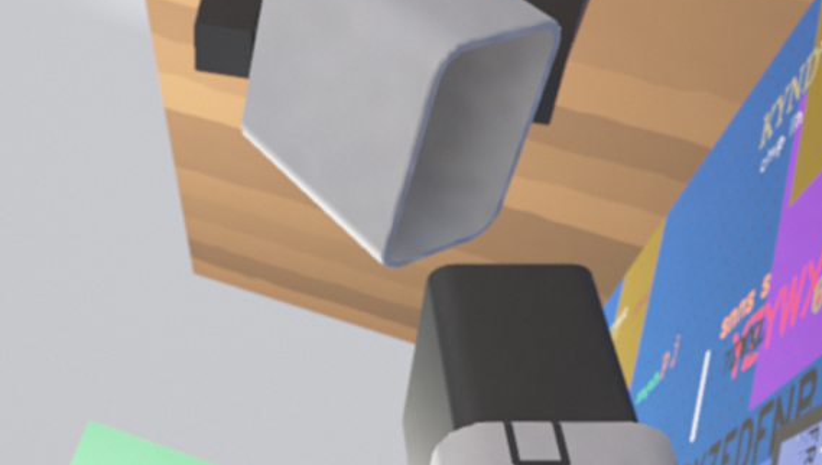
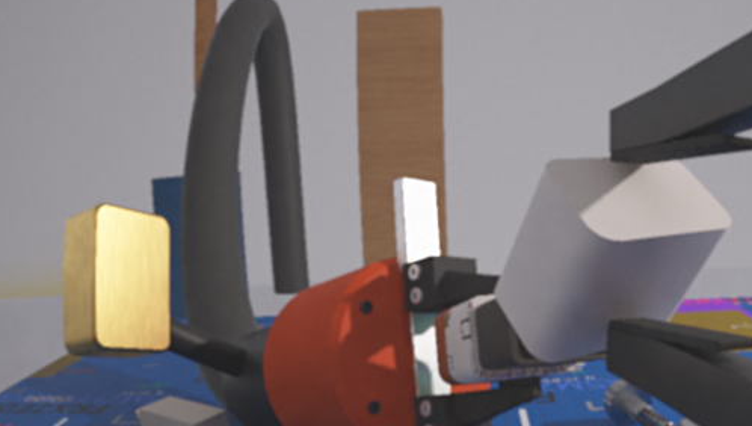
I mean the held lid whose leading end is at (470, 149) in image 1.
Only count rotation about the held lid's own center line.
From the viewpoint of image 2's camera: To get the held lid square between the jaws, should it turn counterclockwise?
no
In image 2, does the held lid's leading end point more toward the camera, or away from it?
away
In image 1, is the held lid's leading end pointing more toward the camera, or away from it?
toward
